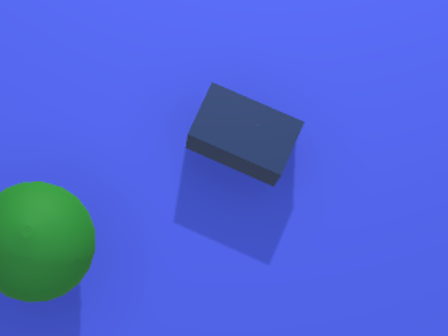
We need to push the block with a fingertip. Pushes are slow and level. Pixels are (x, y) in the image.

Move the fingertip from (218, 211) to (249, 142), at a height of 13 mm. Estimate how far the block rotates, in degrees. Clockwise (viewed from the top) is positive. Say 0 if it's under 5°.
-25
